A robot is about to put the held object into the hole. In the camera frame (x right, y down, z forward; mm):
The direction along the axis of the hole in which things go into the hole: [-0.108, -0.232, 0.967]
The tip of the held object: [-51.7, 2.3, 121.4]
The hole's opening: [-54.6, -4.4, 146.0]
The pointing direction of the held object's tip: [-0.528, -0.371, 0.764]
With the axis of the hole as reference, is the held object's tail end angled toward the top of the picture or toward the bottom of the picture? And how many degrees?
11 degrees down
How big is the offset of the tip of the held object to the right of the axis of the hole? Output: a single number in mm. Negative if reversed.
0
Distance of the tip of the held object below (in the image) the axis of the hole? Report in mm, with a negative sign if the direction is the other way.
1
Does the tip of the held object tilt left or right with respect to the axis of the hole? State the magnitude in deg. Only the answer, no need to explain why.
26 degrees left
